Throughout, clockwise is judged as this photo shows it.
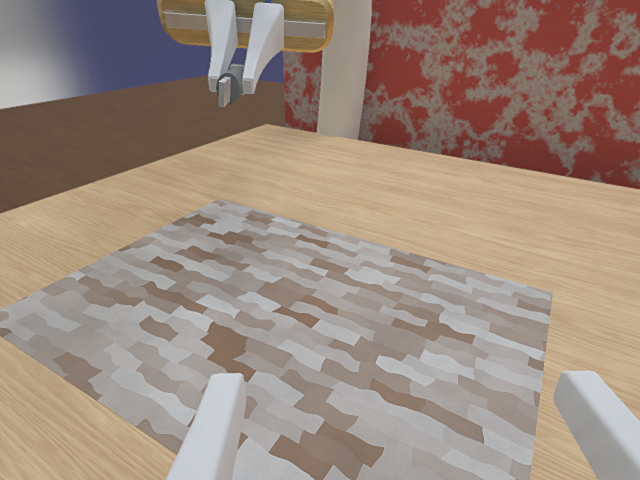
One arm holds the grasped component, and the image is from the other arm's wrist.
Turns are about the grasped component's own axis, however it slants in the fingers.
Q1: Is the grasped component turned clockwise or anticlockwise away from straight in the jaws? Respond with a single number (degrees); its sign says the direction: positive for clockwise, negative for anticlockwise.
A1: 5
